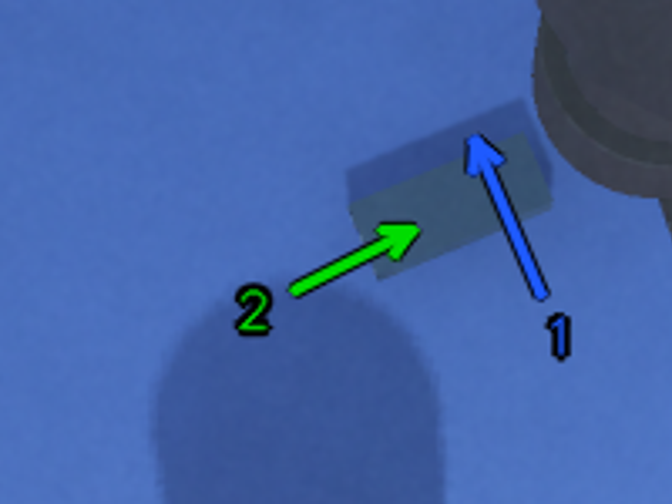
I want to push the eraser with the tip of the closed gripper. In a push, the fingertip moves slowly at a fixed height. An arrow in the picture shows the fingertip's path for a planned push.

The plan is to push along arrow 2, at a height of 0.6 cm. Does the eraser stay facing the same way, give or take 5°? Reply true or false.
true
